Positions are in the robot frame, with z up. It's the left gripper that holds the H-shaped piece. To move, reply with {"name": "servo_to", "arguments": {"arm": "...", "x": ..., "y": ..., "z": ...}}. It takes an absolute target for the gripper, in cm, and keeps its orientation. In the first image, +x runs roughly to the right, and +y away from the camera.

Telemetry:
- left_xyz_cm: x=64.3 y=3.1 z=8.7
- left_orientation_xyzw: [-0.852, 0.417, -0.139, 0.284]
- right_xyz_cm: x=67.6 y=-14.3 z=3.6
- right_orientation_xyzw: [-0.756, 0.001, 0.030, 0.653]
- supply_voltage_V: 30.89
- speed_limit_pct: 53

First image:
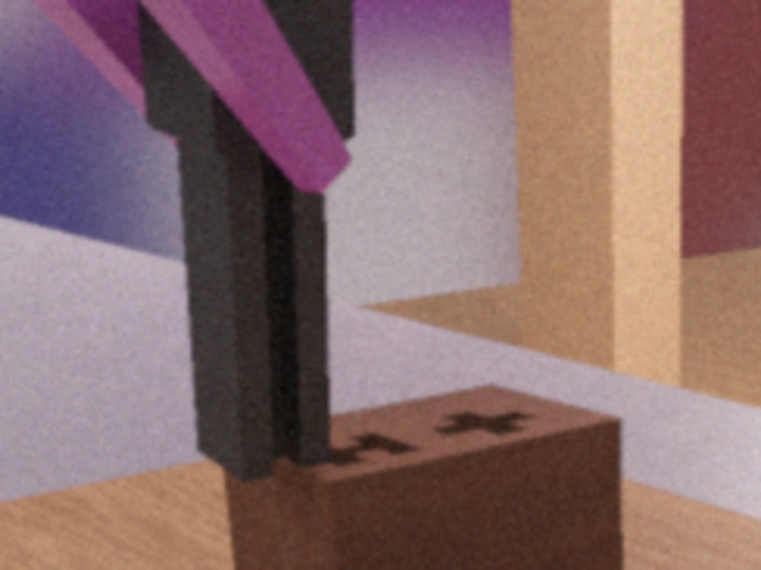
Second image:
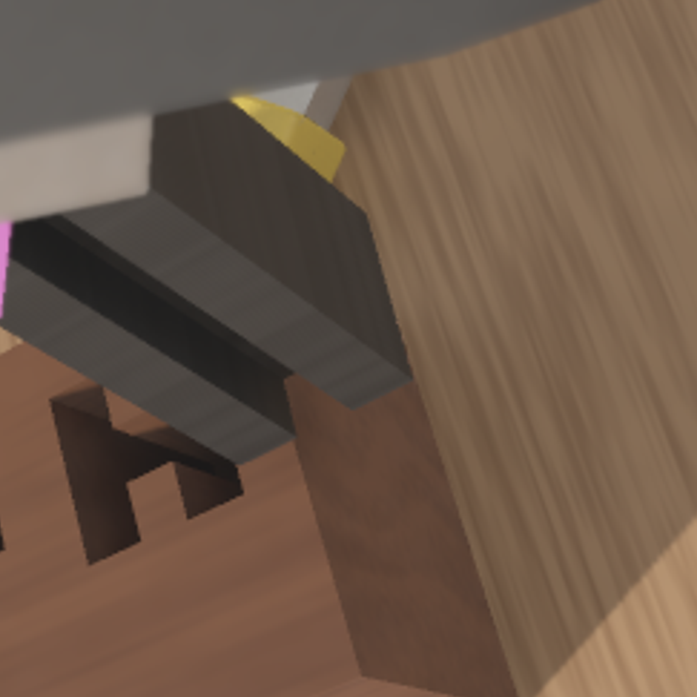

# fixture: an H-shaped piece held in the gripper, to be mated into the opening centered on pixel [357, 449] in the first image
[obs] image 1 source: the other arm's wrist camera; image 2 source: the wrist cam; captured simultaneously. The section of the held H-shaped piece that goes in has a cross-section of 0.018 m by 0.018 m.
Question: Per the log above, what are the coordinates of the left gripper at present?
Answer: x=64.3 y=3.1 z=8.7

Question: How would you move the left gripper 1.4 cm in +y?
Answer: {"name": "servo_to", "arguments": {"arm": "left", "x": 64.3, "y": 4.5, "z": 8.7}}

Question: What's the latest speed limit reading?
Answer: 53%
